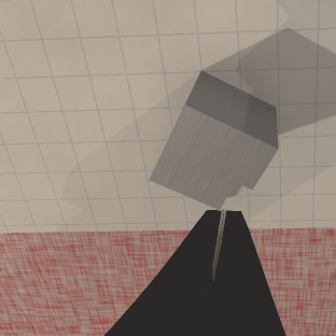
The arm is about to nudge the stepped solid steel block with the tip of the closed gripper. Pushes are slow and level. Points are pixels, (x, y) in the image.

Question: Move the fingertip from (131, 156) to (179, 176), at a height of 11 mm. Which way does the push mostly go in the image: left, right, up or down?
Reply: right

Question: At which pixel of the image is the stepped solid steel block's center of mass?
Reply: (217, 138)

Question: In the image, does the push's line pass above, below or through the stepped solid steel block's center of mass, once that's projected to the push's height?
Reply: Below it

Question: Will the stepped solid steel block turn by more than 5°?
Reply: Yes
